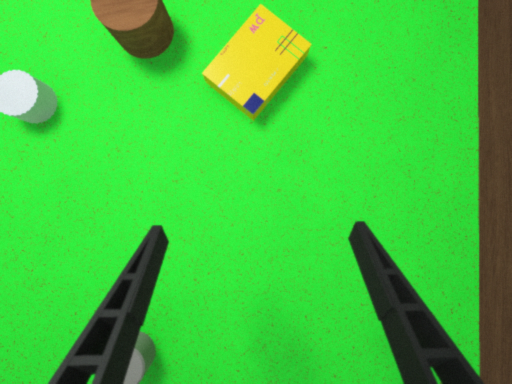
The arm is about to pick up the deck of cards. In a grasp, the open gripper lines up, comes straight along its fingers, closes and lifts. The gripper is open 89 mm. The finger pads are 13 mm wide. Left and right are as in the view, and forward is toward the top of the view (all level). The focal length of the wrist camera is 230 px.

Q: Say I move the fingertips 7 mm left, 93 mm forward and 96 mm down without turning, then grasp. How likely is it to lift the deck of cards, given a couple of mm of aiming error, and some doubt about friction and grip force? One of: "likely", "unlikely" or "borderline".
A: unlikely

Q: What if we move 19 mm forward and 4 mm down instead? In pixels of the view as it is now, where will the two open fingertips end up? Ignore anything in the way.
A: [169, 195] and [347, 191]

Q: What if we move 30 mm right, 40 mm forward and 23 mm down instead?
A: [233, 159] and [384, 156]

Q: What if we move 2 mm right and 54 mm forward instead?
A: [170, 121] and [352, 118]

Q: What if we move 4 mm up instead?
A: [162, 234] and [354, 231]

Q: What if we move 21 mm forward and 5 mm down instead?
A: [170, 189] and [346, 186]

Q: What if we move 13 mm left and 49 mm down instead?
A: [174, 223] and [303, 221]

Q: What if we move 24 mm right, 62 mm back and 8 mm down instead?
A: [217, 355] and [393, 351]
